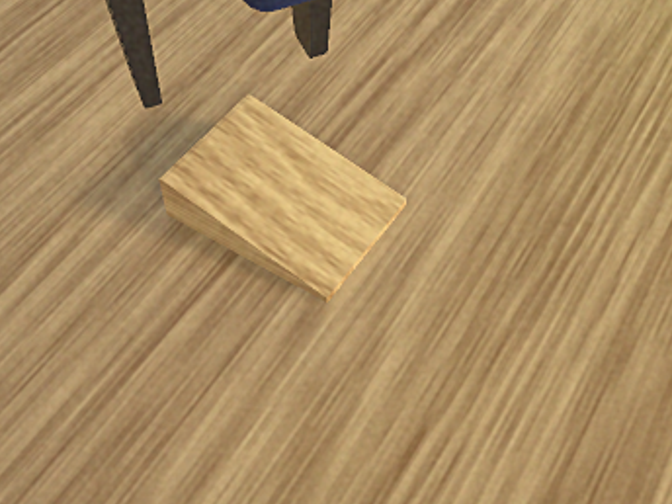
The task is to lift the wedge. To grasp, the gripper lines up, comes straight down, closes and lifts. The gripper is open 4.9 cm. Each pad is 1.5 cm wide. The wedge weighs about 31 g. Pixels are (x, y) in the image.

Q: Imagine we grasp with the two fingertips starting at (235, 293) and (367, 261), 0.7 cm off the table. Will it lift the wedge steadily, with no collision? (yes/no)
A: no
